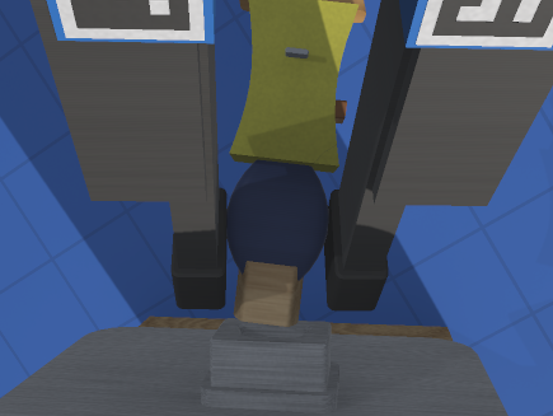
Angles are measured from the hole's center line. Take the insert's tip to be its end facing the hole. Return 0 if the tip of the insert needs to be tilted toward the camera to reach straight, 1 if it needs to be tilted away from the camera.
1
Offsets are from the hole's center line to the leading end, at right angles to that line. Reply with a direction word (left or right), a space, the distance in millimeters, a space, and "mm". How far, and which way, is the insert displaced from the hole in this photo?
left 1.5 mm
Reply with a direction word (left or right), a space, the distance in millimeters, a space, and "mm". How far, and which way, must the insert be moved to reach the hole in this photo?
right 1.5 mm
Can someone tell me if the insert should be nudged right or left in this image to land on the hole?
It should be nudged right.
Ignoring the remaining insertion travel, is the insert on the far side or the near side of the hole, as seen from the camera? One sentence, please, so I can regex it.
It is on the near side.
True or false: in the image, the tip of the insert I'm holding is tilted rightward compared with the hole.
False
